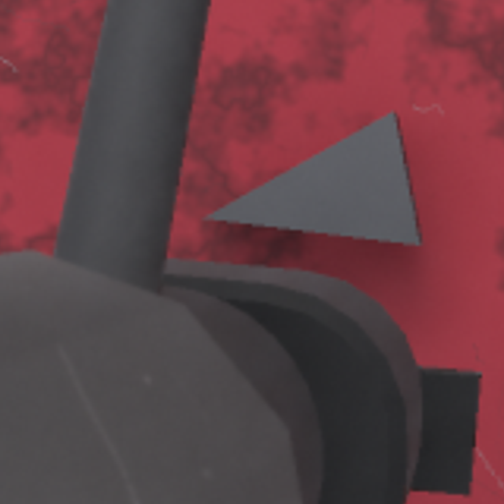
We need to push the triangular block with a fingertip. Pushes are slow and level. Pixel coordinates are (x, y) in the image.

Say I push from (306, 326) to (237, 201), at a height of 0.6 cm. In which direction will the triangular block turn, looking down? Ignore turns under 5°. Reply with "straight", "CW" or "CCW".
CW
